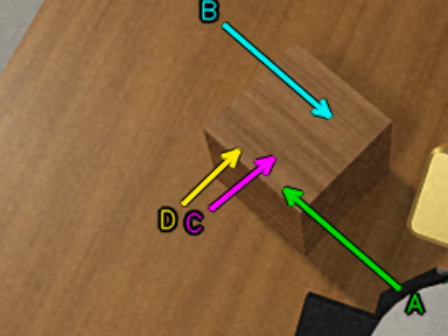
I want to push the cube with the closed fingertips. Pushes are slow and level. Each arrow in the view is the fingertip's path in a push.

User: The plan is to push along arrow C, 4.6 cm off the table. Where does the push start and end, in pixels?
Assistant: From [211, 208] to [271, 159]

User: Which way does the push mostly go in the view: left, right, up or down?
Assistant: right

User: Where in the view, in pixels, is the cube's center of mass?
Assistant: [300, 151]

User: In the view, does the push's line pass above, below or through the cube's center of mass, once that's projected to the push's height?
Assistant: Through it

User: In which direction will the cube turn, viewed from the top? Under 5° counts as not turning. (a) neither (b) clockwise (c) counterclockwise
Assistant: a
